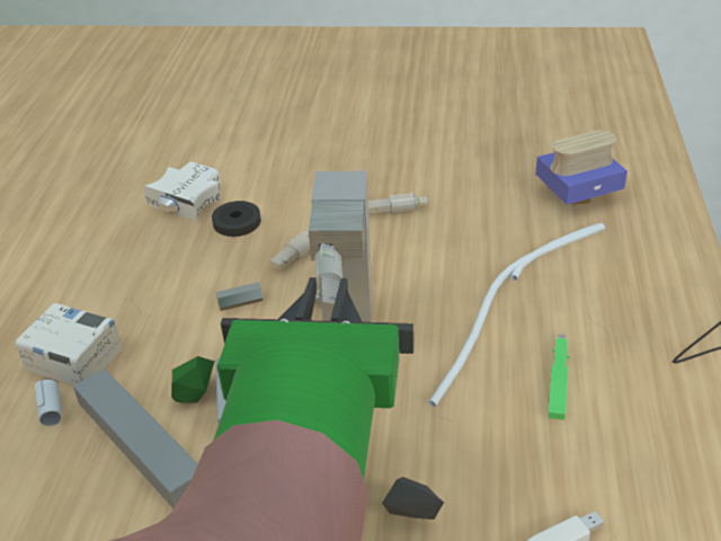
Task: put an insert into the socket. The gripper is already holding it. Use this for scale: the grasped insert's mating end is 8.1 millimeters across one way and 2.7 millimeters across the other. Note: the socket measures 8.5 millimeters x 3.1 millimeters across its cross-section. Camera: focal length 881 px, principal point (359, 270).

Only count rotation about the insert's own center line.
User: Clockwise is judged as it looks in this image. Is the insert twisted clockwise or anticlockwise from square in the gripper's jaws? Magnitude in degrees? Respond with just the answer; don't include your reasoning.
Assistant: 24° clockwise
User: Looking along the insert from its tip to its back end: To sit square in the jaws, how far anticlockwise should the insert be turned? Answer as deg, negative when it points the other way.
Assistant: -24
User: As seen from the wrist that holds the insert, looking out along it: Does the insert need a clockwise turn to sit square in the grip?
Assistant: no
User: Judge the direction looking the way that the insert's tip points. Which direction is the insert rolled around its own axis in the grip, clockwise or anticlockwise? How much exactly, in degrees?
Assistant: 24° clockwise
